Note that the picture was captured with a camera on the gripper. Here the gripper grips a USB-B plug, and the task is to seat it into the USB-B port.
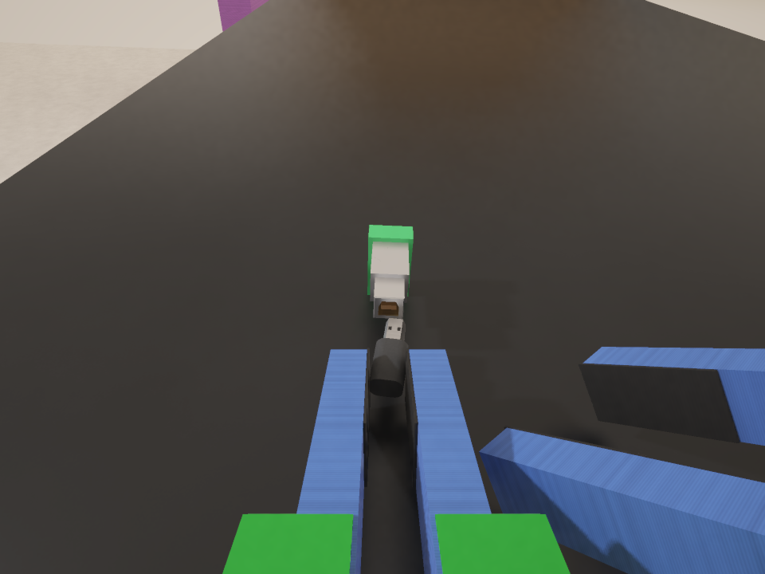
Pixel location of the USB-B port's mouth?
[388, 308]
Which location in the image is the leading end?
[396, 324]
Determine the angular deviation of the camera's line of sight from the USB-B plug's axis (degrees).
47°
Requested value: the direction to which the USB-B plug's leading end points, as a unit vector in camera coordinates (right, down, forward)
[0.14, -0.66, 0.73]
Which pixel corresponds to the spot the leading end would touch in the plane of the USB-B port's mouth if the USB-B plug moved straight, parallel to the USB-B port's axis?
[396, 317]
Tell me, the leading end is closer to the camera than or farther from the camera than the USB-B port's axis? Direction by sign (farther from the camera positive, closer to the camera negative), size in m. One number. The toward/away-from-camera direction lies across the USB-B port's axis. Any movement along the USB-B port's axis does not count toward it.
0.0048
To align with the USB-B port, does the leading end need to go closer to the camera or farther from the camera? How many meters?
Closer, 0.0048 m
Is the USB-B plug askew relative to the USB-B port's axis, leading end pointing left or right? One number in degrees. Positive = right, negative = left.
6
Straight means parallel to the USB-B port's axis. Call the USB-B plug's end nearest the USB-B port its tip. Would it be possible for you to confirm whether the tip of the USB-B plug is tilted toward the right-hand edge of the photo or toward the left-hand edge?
It is tilted toward the right-hand edge.
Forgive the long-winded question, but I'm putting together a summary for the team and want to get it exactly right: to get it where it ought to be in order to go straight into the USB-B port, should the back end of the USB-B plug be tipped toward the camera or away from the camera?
Toward
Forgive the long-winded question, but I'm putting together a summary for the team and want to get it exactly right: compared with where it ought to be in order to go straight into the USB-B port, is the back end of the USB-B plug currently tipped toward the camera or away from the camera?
Away
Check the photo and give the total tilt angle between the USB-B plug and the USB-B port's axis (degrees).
7°
